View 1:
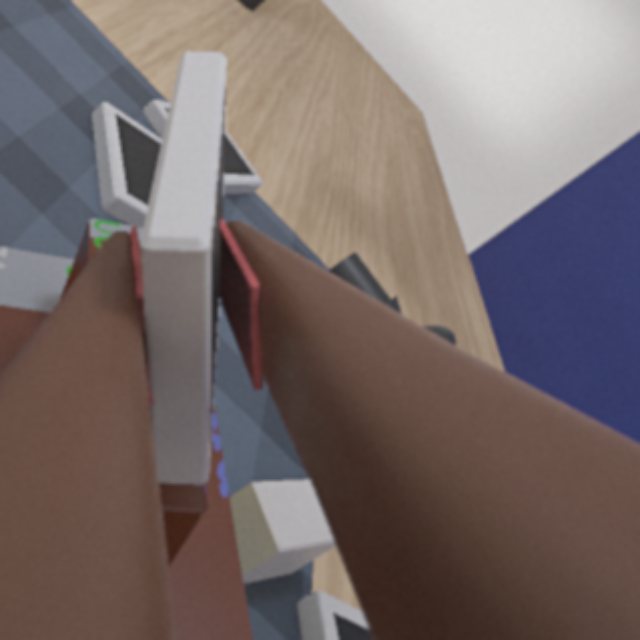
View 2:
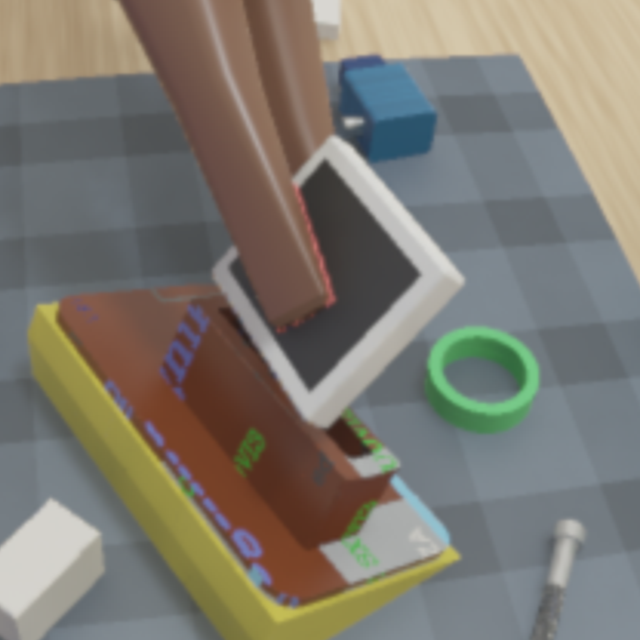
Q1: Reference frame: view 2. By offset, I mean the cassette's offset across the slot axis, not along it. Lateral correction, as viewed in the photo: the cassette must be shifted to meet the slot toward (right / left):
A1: Right
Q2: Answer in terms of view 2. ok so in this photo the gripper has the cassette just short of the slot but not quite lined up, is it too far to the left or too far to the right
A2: too far to the left
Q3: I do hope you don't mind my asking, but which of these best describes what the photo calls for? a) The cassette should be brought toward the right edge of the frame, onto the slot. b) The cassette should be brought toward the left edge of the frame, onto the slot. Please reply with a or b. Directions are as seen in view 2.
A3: a
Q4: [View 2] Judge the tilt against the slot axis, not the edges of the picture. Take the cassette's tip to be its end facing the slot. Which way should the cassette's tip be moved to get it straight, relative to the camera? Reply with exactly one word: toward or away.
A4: away
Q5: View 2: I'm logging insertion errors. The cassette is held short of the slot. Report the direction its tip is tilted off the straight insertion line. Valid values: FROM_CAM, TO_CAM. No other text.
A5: TO_CAM
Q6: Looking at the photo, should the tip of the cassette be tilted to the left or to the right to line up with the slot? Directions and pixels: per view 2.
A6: To the right.
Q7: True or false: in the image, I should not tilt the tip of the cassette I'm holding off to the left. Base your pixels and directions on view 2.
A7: True
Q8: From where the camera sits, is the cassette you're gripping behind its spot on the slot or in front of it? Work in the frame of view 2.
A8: In front
